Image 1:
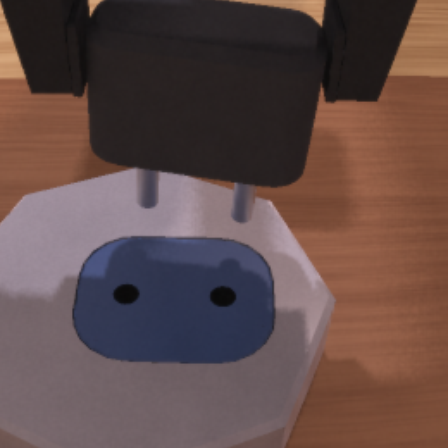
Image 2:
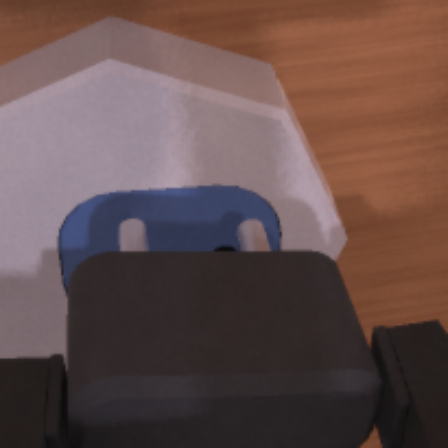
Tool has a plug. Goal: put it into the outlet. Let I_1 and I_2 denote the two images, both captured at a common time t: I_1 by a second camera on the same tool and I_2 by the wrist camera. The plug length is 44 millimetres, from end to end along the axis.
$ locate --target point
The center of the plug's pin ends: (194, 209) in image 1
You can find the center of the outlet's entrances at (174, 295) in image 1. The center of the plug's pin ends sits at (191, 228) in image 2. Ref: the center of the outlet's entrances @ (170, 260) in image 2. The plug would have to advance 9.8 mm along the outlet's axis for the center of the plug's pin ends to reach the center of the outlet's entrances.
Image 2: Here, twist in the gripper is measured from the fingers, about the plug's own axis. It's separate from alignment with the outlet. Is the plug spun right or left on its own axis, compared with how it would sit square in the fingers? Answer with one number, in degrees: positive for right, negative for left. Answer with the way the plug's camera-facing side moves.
+7.8

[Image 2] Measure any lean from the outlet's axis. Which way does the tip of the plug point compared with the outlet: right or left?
Left

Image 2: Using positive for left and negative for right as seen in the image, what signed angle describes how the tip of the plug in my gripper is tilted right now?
2.9°

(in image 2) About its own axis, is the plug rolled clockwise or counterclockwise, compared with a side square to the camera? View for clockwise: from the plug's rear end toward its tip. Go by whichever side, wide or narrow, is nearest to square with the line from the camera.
clockwise

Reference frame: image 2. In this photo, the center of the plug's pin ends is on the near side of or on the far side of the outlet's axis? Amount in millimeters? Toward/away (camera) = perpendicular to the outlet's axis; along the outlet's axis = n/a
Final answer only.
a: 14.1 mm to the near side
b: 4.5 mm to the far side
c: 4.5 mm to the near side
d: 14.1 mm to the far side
a

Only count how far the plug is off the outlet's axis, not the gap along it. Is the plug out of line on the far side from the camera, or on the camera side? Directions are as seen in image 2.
On the camera side, 14.1 mm.

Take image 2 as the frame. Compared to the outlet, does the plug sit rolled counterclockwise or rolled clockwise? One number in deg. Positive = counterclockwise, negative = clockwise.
-7.6

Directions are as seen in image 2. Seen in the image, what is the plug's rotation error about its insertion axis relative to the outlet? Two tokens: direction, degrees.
clockwise 7.6

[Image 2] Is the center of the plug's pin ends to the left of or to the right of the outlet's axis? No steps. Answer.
right
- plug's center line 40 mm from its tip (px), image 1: (206, 39)
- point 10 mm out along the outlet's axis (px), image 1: (173, 262)
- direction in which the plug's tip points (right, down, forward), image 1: [-0.06, 0.76, 0.64]
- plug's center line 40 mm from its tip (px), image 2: (226, 413)
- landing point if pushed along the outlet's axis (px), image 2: (187, 194)
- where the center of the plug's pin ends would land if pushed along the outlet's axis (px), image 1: (194, 242)

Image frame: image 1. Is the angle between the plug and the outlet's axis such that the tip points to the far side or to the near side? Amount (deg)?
far side, 1.0°
